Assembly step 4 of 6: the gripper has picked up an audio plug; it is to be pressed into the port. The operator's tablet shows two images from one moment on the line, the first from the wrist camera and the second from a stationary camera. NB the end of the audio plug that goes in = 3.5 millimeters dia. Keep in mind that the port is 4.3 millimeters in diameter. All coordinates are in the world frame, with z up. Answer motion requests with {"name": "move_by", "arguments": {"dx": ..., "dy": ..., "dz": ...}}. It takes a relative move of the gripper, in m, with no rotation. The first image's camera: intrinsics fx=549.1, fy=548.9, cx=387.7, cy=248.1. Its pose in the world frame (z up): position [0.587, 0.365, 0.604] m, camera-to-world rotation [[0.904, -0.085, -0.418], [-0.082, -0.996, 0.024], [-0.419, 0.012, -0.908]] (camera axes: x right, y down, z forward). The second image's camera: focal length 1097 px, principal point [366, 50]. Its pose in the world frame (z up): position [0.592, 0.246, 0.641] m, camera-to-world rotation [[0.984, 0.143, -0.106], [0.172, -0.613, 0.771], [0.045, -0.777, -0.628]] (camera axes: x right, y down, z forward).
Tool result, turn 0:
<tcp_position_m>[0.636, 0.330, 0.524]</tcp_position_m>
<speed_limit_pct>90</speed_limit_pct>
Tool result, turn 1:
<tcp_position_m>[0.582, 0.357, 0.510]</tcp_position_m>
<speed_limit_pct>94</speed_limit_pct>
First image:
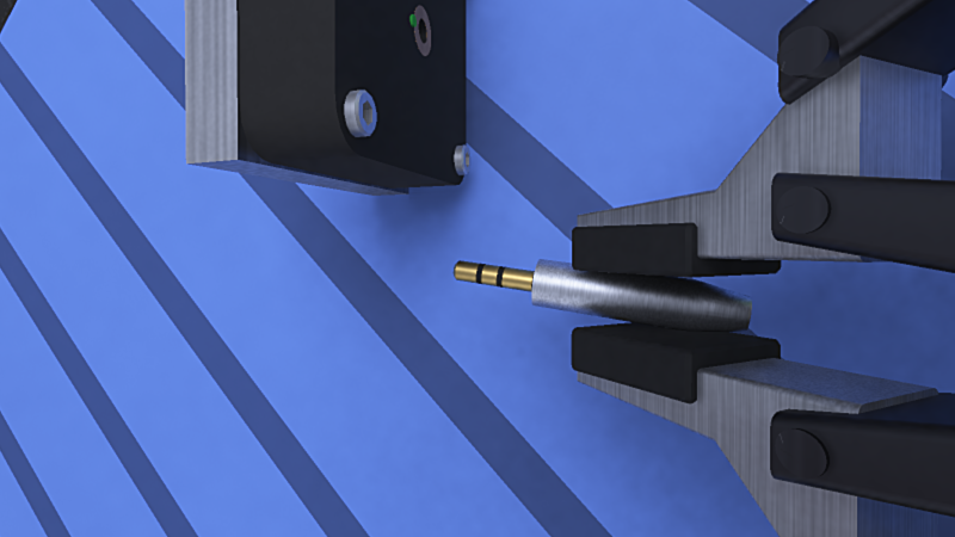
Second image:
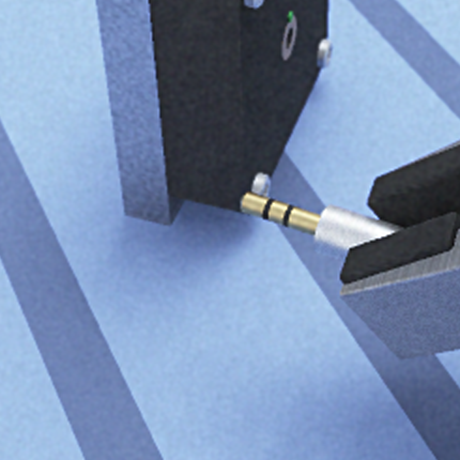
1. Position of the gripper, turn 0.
[0.636, 0.330, 0.524]
